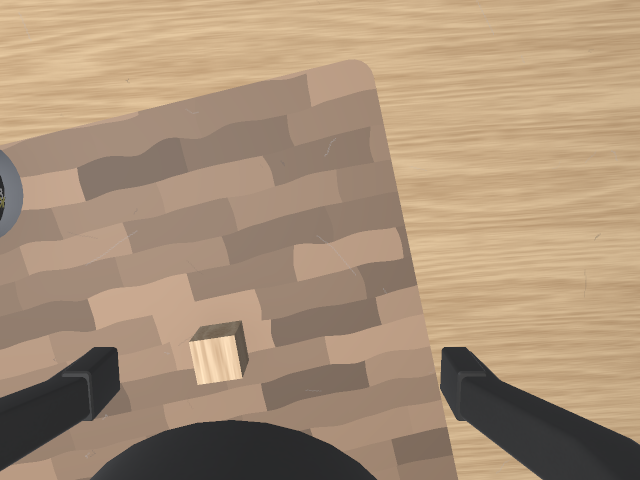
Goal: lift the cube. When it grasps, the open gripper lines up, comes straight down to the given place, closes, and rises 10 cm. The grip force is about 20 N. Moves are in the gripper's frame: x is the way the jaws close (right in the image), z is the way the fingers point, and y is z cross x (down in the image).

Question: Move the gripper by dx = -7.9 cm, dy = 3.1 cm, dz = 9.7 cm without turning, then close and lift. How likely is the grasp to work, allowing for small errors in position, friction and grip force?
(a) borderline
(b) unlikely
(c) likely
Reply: a
